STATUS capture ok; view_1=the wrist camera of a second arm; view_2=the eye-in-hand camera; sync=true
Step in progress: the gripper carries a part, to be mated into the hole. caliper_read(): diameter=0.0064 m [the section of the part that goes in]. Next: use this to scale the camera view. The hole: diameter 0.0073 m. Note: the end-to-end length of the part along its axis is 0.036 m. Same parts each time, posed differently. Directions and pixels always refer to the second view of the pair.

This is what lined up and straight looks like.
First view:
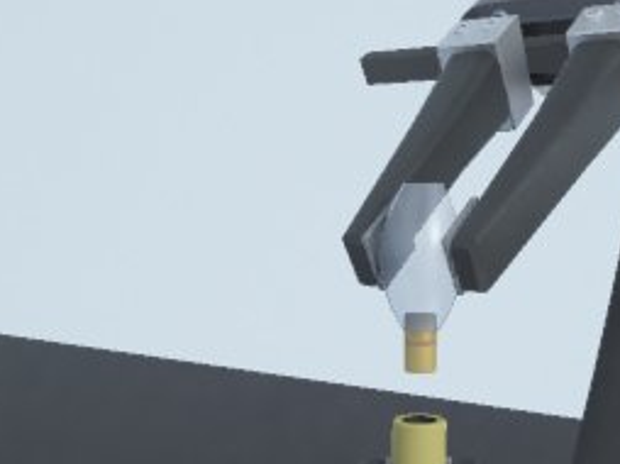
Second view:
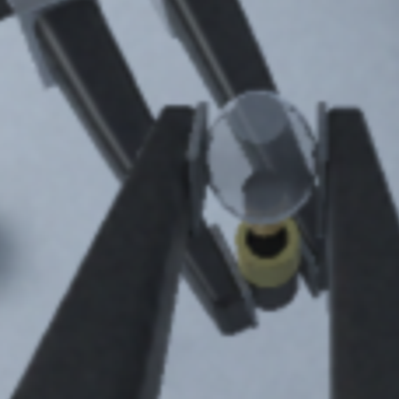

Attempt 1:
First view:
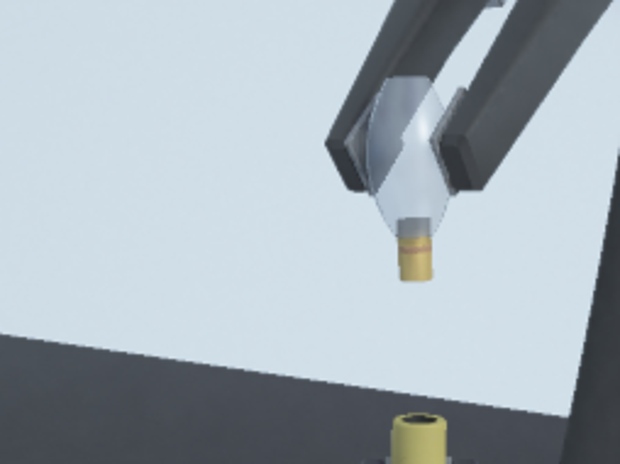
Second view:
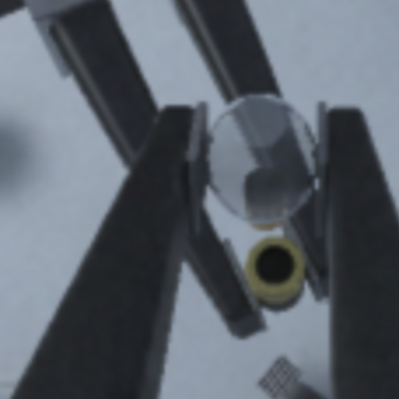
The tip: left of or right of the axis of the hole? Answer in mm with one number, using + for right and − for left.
-0.8

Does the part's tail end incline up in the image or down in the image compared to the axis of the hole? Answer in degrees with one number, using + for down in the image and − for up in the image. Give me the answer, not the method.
-7

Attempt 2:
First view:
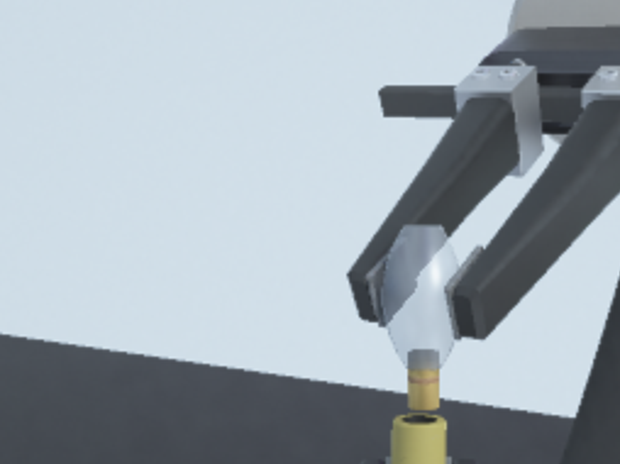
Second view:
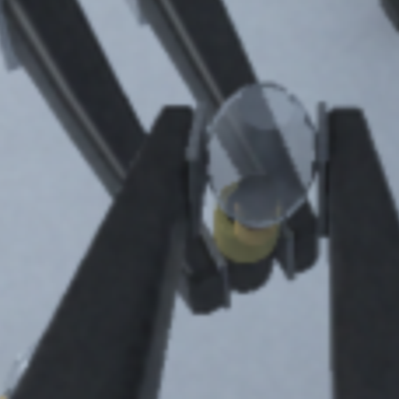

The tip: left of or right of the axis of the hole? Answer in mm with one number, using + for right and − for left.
+1.3

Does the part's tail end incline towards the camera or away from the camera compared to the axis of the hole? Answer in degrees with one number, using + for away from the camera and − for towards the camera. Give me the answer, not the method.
+3

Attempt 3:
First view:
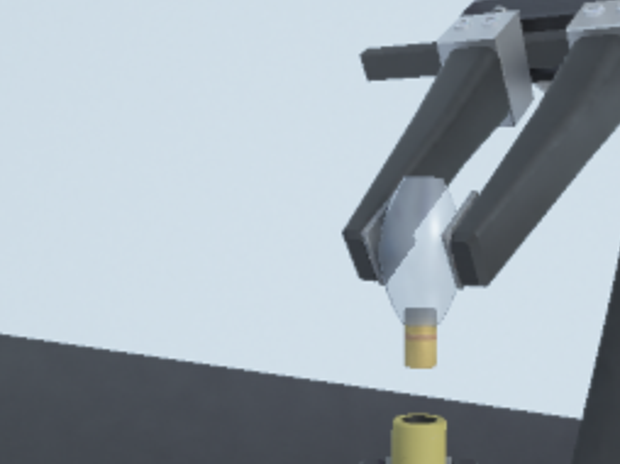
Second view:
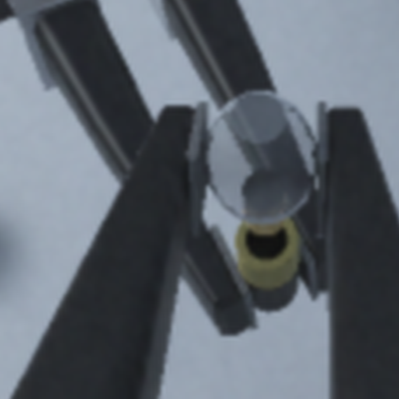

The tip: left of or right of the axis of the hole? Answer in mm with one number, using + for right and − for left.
0.0

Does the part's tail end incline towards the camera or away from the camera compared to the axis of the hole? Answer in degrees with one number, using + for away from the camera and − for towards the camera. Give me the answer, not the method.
0

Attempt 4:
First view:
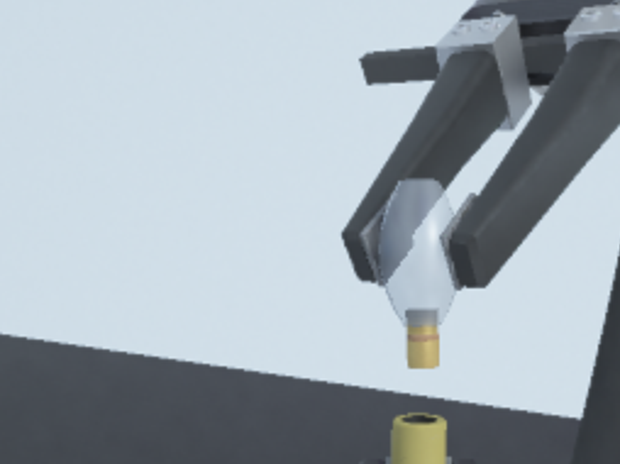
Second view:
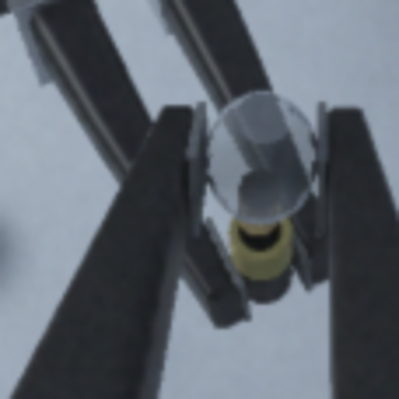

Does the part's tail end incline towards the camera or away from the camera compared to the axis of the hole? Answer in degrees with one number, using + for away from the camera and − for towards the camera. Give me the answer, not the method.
-1
